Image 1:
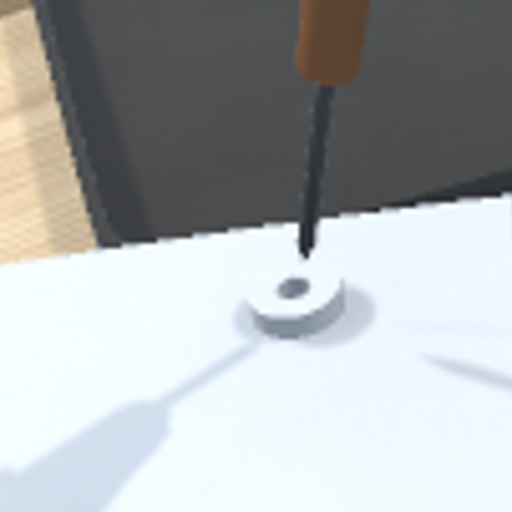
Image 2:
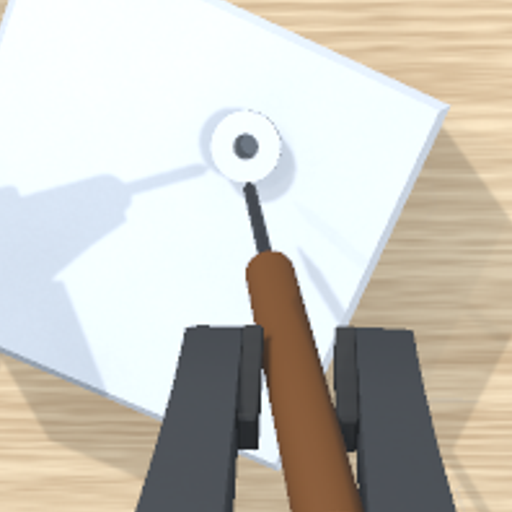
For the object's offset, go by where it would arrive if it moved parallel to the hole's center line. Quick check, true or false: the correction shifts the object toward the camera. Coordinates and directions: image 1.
False
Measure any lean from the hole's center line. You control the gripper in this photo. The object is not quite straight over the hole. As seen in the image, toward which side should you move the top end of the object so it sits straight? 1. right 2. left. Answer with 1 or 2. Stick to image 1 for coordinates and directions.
2
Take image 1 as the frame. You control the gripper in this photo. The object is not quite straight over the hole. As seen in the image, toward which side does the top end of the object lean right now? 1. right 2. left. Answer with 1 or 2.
1
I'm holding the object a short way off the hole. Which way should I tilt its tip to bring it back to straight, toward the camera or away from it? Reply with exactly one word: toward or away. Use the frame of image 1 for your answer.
toward
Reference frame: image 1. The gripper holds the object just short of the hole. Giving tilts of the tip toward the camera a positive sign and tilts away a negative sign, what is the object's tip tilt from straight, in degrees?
-16°
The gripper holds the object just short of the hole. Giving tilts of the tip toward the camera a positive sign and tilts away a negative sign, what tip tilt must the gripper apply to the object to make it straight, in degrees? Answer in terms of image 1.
+16°
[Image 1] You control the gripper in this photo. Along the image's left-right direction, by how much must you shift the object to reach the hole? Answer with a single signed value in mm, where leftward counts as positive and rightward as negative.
+2 mm
